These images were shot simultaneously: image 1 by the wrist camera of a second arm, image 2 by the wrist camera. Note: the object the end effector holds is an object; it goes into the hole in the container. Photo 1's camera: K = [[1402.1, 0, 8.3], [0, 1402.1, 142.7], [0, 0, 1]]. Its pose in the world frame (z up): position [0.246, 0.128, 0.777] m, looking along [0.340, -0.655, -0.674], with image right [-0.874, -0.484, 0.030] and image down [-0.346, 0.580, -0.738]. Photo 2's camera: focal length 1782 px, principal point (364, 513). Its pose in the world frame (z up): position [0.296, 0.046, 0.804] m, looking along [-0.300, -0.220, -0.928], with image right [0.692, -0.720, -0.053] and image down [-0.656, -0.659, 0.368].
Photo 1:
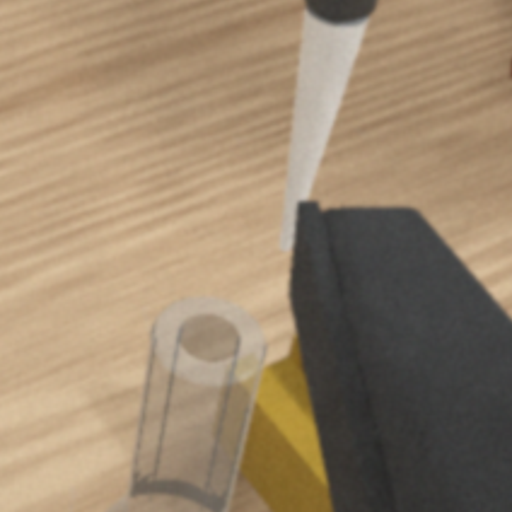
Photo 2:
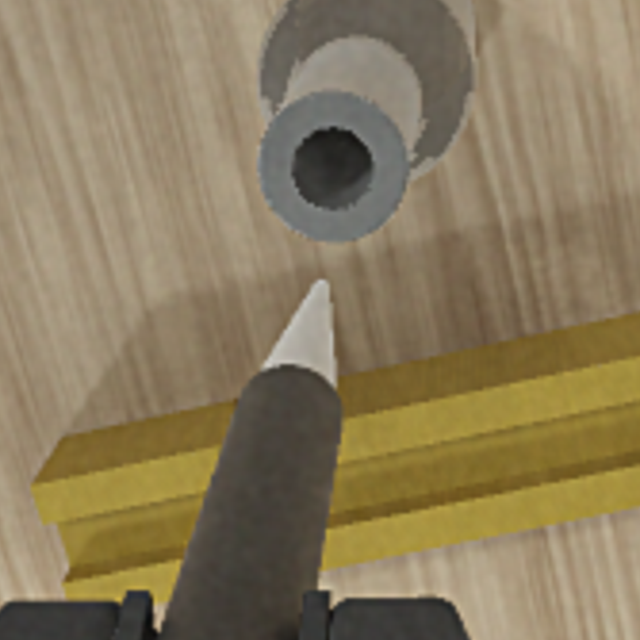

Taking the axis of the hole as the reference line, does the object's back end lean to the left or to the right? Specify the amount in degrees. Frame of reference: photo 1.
left, 1°
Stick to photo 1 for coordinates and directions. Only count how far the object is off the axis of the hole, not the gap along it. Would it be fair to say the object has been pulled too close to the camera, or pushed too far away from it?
pushed
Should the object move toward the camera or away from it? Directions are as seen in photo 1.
toward
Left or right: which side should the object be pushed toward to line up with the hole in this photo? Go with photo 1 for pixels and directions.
left
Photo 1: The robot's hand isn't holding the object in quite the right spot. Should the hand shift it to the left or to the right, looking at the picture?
It should shift it to the left.
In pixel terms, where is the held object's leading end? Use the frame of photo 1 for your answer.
(284, 247)
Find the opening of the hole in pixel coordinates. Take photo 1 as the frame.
(209, 337)
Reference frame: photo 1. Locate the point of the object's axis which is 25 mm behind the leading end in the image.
(329, 45)
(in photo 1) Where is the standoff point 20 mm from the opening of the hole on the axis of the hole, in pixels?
(236, 199)
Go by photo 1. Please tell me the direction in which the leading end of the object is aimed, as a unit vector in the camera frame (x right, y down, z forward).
[-0.02, 0.75, 0.67]
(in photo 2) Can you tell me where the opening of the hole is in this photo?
(332, 168)
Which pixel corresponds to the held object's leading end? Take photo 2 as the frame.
(321, 286)
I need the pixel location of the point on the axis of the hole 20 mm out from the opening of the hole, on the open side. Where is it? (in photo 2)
(312, 224)
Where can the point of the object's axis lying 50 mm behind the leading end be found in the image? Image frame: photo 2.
(256, 550)
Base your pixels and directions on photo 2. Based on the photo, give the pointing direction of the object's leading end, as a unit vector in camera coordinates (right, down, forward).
[0.04, -0.37, 0.93]
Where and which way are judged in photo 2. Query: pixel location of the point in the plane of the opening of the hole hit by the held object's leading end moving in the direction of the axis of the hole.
(333, 248)
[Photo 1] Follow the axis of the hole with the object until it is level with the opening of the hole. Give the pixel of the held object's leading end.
(266, 326)
